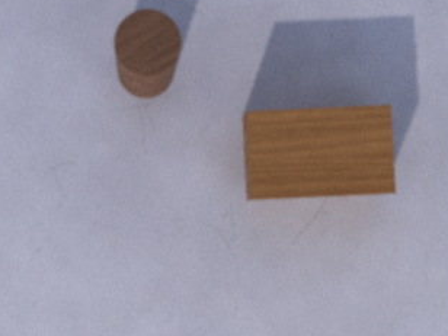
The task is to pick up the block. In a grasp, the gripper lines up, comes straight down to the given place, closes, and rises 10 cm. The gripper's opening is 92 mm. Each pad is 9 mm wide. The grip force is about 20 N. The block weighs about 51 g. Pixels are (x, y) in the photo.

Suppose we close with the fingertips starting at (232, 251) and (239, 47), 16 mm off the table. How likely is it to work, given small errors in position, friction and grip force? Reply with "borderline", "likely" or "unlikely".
borderline
